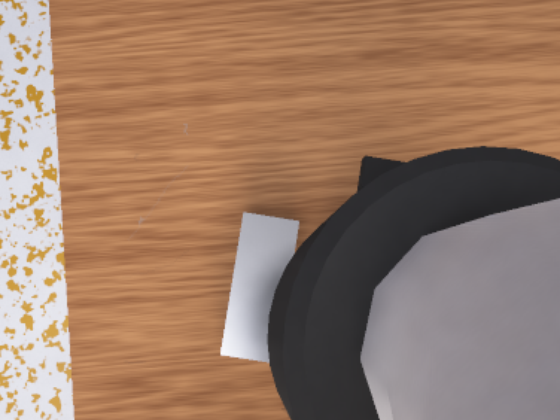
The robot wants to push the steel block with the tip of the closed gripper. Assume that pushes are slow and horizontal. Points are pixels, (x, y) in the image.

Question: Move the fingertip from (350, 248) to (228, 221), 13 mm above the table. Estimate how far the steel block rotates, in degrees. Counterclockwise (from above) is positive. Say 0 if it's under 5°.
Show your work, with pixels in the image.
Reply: In the image, it goes mostly left.
The center of mass is at (258, 288).
The push's line passes above the center of mass.
Pushing left, above the center of mass, turns it counterclockwise.
Answer: 58
